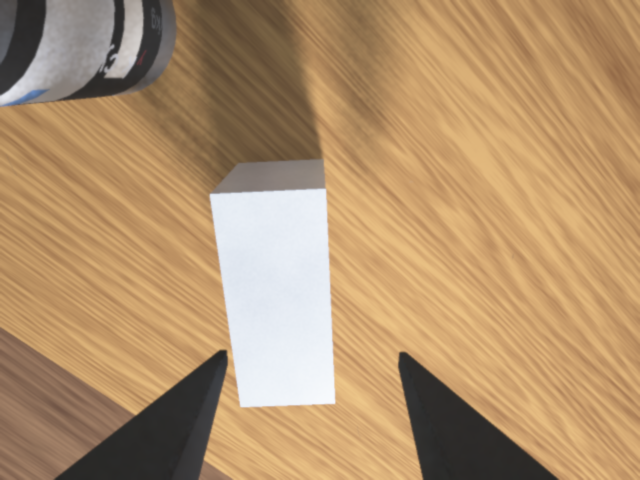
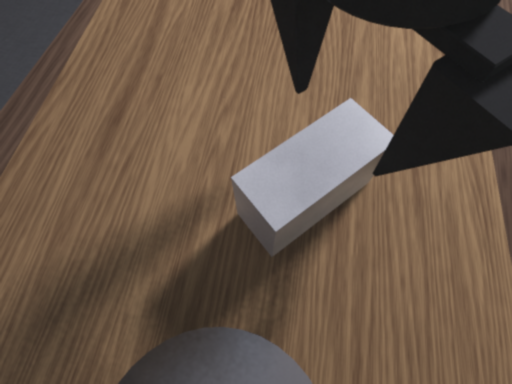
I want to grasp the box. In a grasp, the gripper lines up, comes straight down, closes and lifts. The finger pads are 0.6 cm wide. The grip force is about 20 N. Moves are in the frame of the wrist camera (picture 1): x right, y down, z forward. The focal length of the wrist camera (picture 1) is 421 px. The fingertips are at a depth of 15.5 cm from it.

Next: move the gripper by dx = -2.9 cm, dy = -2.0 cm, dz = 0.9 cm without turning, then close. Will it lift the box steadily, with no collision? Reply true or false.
false

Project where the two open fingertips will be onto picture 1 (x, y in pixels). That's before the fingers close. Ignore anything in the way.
(159, 299) and (321, 302)

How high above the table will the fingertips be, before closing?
2.4 cm

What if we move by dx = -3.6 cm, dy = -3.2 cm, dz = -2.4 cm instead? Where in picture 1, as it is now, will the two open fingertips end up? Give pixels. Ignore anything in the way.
(94, 275) and (296, 278)

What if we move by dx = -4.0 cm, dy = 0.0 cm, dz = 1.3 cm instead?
(134, 347) and (292, 349)
